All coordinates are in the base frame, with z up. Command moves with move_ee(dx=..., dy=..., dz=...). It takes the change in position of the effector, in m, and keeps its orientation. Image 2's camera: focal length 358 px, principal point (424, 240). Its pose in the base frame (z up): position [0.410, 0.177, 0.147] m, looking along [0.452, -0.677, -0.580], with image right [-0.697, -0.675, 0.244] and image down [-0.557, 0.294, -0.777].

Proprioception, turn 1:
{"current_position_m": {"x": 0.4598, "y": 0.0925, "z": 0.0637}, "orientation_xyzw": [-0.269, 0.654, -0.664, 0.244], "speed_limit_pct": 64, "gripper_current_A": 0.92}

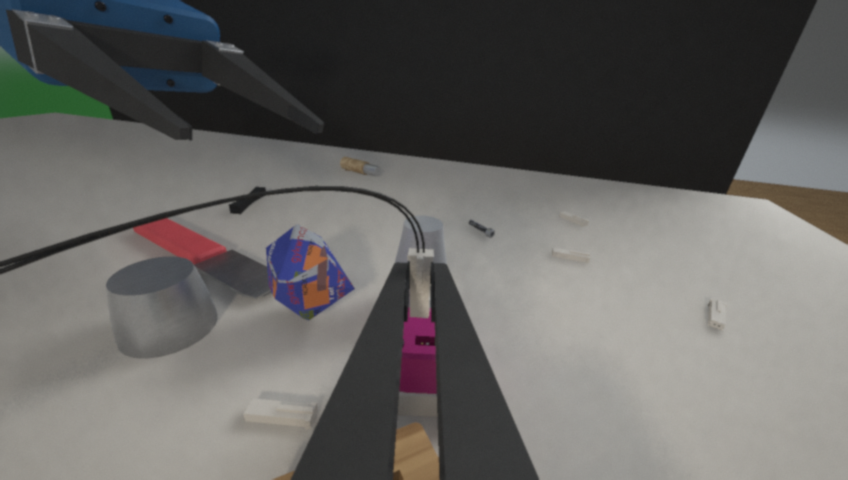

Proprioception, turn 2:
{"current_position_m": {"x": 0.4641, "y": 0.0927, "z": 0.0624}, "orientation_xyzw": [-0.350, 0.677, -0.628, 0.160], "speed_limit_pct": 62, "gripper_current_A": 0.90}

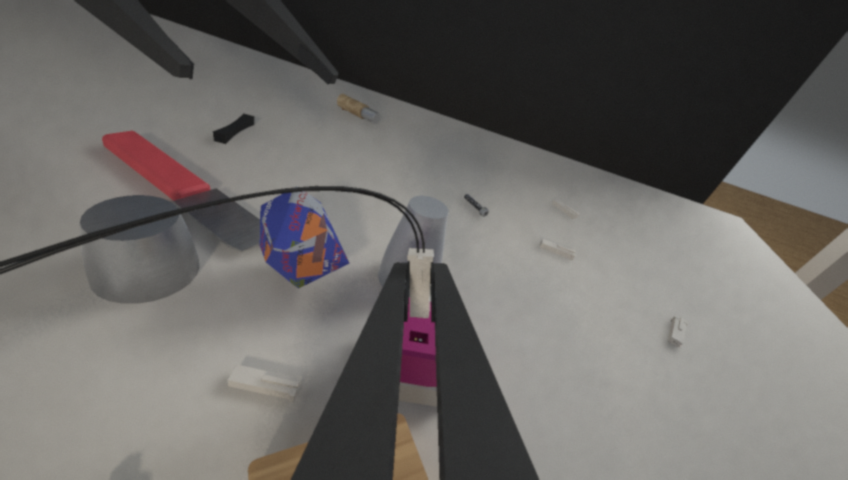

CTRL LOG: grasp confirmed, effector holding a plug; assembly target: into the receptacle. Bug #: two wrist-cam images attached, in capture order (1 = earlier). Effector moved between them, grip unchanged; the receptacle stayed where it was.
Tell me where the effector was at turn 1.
{"x": 0.4598, "y": 0.0925, "z": 0.0637}

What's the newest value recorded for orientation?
[-0.350, 0.677, -0.628, 0.160]

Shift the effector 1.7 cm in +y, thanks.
move_ee(dx=0.0000, dy=0.0170, dz=0.0000)
